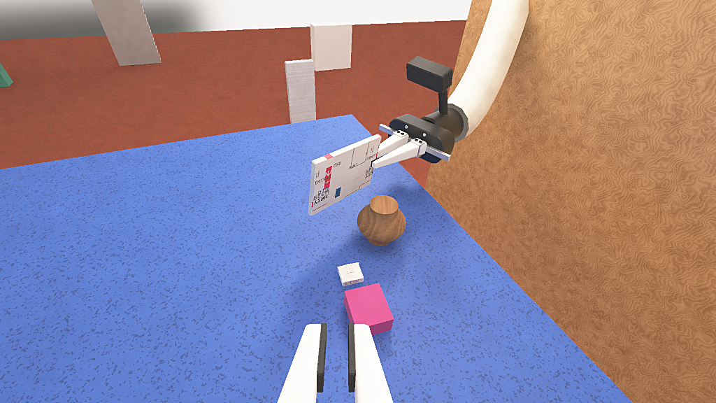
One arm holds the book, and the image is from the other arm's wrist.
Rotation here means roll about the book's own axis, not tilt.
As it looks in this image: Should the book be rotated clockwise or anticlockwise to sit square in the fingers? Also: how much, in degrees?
Anticlockwise, 7°
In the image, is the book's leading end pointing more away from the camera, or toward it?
Toward
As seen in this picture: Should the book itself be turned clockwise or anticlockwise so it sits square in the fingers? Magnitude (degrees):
Anticlockwise, 7°
